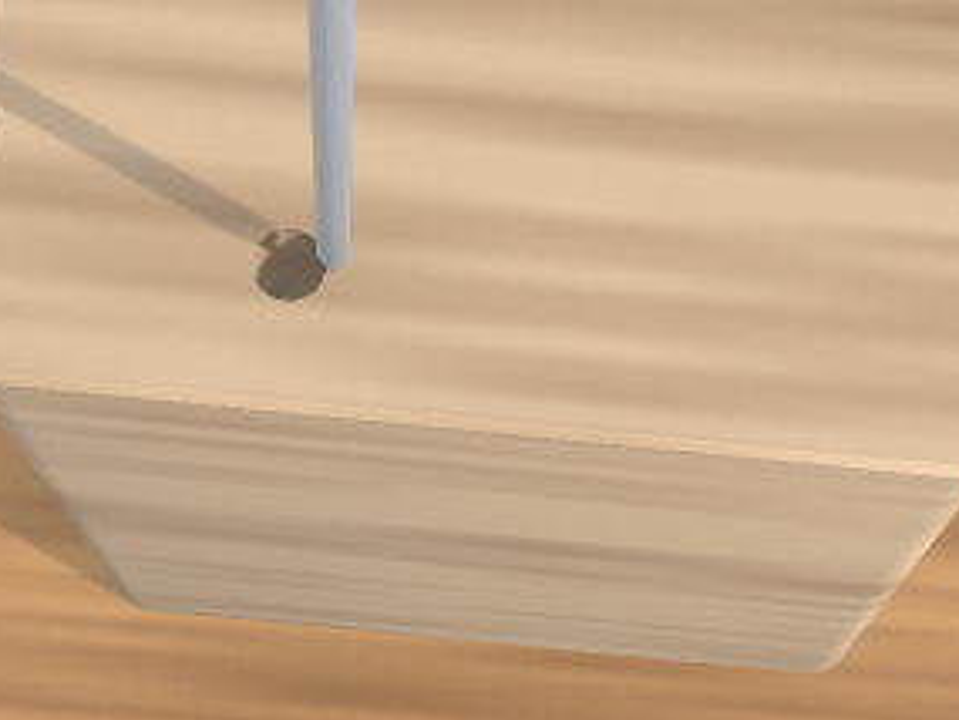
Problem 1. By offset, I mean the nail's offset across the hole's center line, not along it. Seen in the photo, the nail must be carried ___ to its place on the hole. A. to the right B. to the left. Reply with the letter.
B

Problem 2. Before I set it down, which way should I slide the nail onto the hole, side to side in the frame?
Left

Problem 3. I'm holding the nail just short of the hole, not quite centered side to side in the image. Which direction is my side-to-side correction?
Leftward.

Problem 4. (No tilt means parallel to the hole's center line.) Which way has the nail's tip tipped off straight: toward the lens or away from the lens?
Away from the lens, by 9°.

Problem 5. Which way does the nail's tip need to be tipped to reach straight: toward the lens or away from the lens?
Toward the lens, by 9°.

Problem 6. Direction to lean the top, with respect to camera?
Away from the camera.

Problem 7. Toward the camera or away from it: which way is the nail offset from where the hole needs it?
Toward

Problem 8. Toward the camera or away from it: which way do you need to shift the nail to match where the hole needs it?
Away

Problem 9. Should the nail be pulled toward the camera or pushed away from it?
pushed

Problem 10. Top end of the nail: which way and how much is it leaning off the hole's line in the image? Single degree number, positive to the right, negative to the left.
4°

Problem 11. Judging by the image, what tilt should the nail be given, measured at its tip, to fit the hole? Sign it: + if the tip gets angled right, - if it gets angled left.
4°

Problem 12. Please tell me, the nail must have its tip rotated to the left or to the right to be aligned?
To the right.
